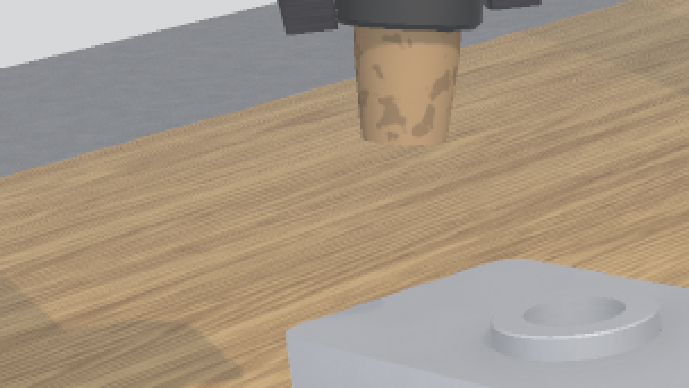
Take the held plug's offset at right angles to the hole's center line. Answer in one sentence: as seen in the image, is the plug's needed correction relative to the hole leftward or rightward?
Its needed correction is rightward.
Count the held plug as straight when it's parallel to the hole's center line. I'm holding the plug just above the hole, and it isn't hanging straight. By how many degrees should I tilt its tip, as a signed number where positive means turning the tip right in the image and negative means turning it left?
8°
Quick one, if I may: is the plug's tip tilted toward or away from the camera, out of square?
Toward
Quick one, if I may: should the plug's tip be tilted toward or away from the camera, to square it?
Away
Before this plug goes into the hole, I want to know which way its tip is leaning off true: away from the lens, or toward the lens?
Toward the lens
